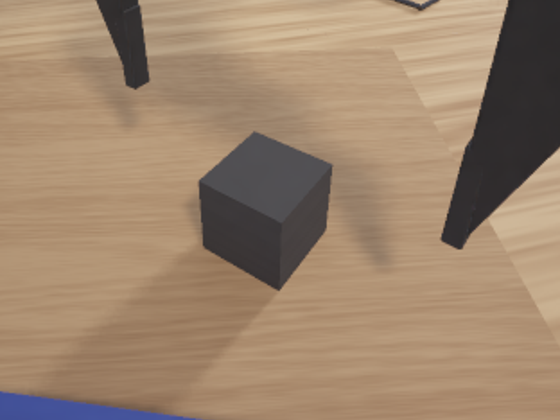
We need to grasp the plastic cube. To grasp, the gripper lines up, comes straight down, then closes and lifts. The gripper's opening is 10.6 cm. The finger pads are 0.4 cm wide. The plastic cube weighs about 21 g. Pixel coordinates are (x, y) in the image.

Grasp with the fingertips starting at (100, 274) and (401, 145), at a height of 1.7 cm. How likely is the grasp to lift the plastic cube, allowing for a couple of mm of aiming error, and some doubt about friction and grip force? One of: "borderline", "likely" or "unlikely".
likely
